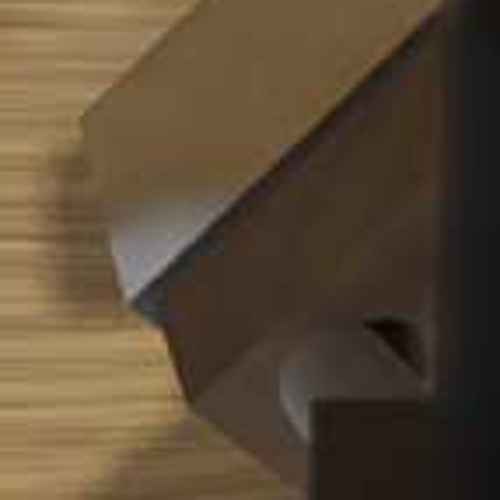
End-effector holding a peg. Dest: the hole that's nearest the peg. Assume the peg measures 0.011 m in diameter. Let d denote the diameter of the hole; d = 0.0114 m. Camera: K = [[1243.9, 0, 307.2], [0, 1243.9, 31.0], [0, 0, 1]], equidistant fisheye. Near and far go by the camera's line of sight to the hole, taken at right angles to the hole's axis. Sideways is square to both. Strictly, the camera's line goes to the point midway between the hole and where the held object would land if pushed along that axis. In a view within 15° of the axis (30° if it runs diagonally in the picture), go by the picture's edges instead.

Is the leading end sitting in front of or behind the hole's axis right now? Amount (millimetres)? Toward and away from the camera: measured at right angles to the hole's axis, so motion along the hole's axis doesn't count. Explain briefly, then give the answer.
Leading end at x=336, y=377, hole at x=376, y=370
Gap along the axis ≈ 3.6 mm
Pushed straight in, it lands at x=326, y=358
Its miss has a component of 34.9 px toward the viewer
Scale that way ≈ 8.44 px/mm
Offset = 34.9 / 8.44 = 4.1 mm
Answer: 4.1 mm in front
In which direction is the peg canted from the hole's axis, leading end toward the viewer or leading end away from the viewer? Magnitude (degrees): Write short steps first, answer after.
If it were straight, the peg would be seen about 36° from end-on
It's seen about 33° from end-on
Its back end leans 36 - 33 = 3° toward the viewer, so its leading end points away from the viewer
Answer: 3° away
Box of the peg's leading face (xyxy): [279, 323, 392, 430]
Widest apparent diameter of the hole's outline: 118 px
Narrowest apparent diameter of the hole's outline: 94 px
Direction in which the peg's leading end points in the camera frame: [-0.31, -0.18, 0.93]
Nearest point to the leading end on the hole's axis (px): x=387, y=389
